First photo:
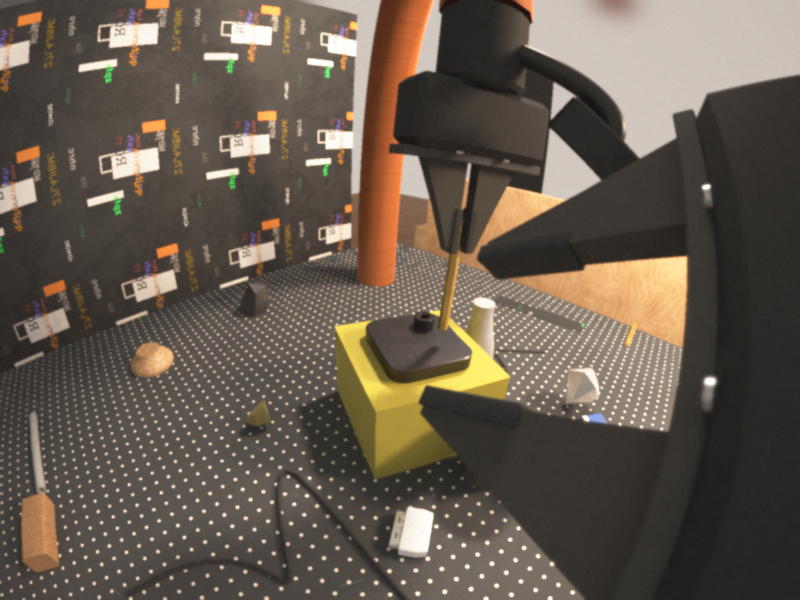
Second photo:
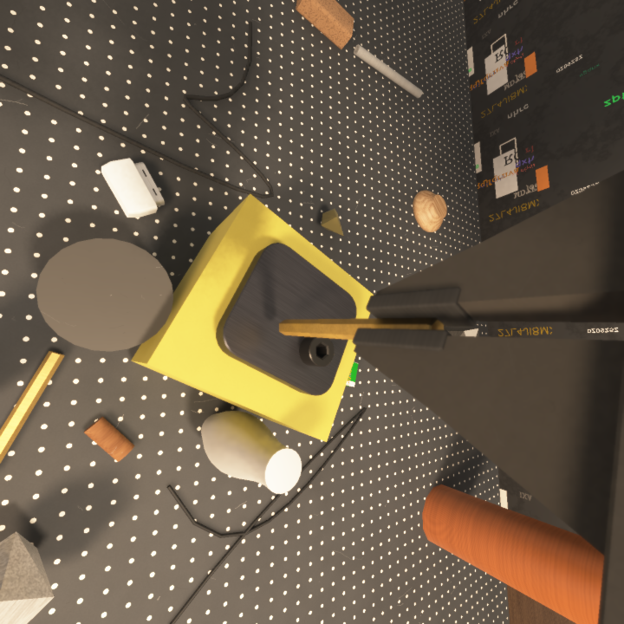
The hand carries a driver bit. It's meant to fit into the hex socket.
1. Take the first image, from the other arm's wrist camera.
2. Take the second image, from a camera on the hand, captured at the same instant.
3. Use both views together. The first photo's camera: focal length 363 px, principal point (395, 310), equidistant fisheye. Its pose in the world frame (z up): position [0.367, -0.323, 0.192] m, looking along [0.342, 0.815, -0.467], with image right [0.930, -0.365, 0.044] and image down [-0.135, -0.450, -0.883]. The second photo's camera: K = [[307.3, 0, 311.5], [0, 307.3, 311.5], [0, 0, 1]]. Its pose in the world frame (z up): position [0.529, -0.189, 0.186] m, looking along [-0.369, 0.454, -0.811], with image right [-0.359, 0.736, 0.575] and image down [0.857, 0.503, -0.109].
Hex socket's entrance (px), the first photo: (424, 315)
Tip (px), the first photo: (442, 328)
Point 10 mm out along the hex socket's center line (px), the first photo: (425, 304)
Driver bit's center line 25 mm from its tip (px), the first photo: (447, 297)
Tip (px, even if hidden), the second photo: (284, 327)
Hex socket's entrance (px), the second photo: (322, 350)
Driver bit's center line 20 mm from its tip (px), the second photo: (308, 328)
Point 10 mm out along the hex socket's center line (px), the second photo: (334, 350)
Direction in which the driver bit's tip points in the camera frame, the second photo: [-0.57, 0.03, 0.82]
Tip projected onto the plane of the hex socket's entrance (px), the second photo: (280, 327)
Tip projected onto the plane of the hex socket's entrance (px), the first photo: (441, 332)
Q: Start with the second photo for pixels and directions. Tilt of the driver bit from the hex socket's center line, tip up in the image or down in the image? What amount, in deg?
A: 4.7° up
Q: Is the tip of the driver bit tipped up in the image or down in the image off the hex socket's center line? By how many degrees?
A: 4.7° up
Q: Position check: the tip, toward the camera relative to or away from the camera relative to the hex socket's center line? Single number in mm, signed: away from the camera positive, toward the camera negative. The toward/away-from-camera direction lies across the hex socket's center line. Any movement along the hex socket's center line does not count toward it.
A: -24.1
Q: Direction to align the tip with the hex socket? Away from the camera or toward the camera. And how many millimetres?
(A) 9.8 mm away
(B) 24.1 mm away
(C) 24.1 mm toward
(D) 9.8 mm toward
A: B
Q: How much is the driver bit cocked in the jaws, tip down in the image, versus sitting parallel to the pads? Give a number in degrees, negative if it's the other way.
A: 0.0
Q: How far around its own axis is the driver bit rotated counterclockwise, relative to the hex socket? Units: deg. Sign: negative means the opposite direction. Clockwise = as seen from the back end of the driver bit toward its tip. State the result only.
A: 0.0
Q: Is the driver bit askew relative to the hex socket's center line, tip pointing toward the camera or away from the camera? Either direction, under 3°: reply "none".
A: none
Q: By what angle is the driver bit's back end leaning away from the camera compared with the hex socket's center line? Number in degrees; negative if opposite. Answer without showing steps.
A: -0.4
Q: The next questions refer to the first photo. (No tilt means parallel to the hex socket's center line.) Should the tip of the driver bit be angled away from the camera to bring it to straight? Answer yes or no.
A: yes
